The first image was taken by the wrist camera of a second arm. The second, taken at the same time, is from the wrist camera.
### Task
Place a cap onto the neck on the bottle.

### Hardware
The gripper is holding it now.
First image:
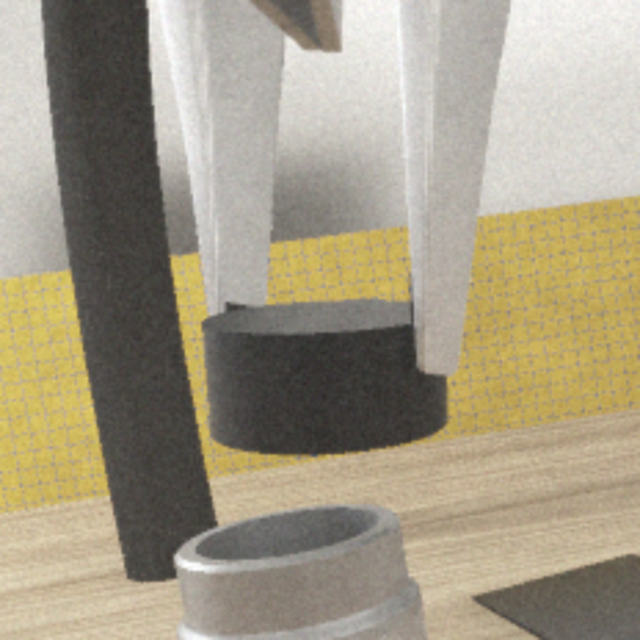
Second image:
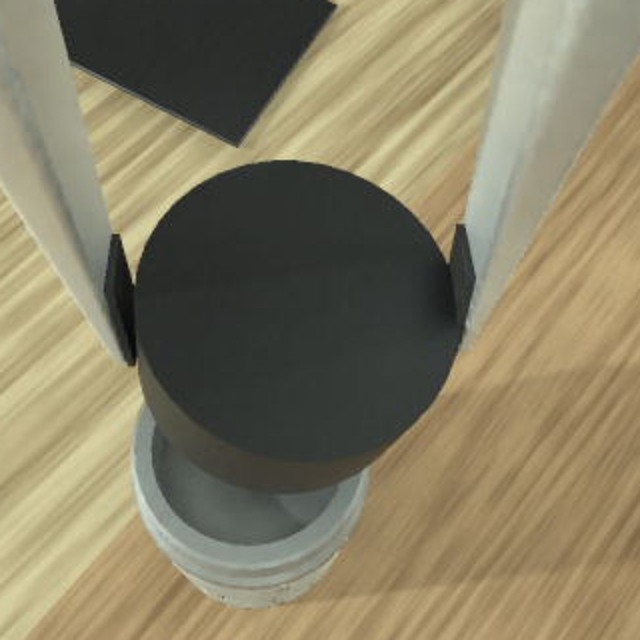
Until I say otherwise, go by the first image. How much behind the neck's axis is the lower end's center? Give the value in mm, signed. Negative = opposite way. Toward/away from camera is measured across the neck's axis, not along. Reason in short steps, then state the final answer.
The first image: lower end at [331, 425], neck at [288, 532]
The second image: lower end at [280, 354], neck at [250, 445]
Let g be the gap along the axis, d the offset away from the first image's camera, and s the offset to the right in the first image
s ≈ 14.1 mm
In the first image it looks 23.9 mm out along the axis: 0.97 g + 0.22 d - 0.01 s = 23.9
In the second image it looks 18.1 mm out along the axis: 0.25 g + 0.73 d + 0.63 s = 18.1
Solving: g = 23.8 mm, d = 4.5 mm
So: 4.5
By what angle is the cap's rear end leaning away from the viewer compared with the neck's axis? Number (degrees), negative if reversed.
-5
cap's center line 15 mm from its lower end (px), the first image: [327, 365]
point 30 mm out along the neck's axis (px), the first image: [269, 410]
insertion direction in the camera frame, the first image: [0.13, 0.98, 0.12]
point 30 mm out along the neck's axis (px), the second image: [247, 406]
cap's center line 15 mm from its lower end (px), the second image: [291, 326]
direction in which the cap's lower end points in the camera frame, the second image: [-0.16, 0.37, 0.92]
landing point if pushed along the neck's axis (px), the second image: [278, 389]
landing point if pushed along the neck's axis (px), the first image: [344, 518]
